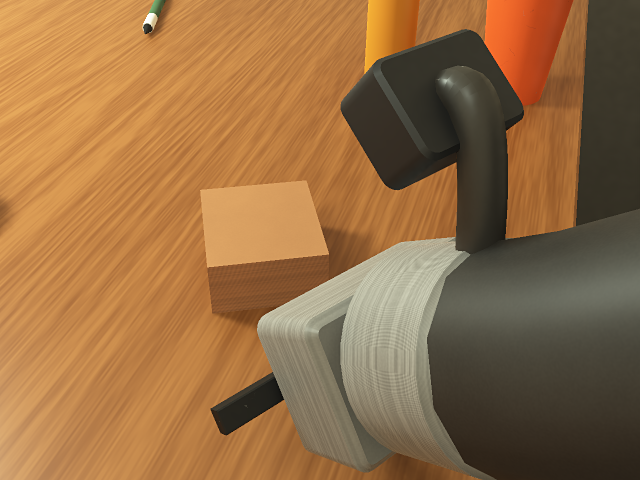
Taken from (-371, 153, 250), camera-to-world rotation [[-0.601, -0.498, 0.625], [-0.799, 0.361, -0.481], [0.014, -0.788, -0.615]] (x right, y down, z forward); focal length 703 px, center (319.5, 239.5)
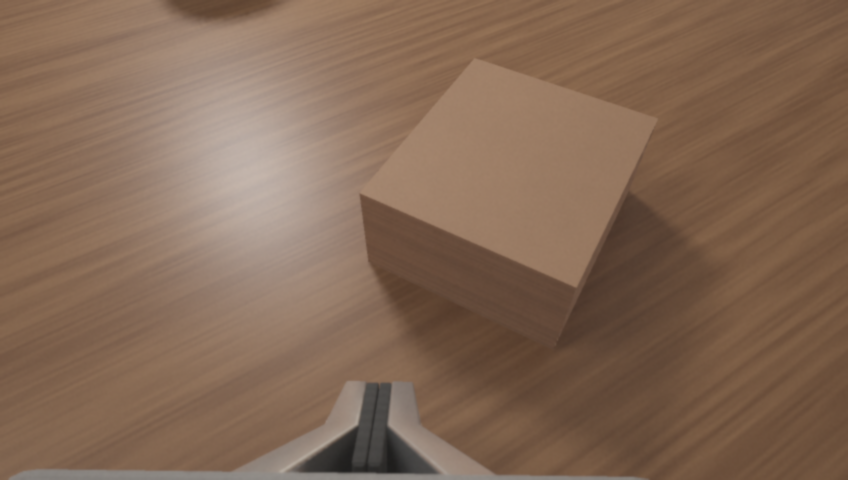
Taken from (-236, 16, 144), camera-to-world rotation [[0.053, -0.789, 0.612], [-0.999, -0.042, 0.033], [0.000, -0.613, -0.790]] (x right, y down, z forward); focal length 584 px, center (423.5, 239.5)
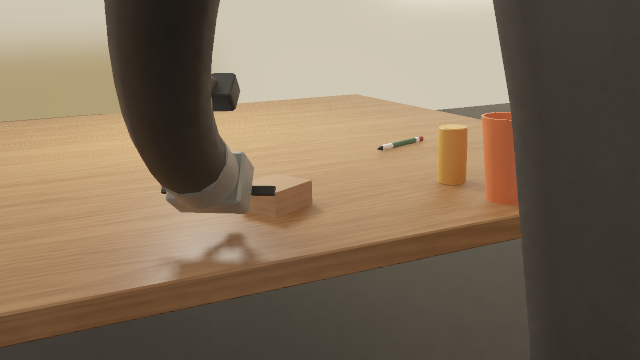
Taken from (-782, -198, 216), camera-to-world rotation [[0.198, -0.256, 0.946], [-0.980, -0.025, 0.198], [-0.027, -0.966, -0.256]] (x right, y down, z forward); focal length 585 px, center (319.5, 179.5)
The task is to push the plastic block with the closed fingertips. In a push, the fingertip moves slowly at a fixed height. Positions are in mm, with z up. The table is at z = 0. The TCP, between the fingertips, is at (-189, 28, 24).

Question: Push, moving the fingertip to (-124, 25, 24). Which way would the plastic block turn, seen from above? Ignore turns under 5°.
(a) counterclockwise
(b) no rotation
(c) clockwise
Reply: c

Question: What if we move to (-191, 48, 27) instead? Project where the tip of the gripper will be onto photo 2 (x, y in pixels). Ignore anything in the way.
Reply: (284, 407)
